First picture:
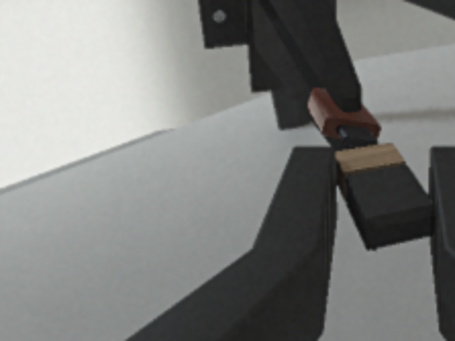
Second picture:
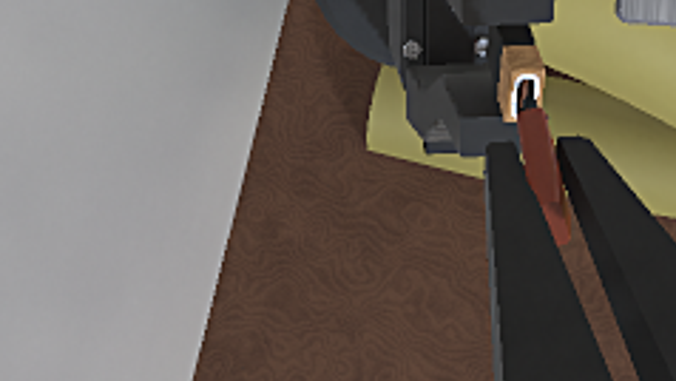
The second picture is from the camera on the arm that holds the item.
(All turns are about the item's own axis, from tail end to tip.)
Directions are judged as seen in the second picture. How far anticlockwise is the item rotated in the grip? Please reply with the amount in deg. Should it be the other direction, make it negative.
19

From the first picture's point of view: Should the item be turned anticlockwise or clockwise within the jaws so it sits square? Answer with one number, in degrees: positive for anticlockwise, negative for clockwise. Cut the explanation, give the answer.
19

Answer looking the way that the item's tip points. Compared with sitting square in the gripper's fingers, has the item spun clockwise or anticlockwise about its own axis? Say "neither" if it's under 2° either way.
anticlockwise
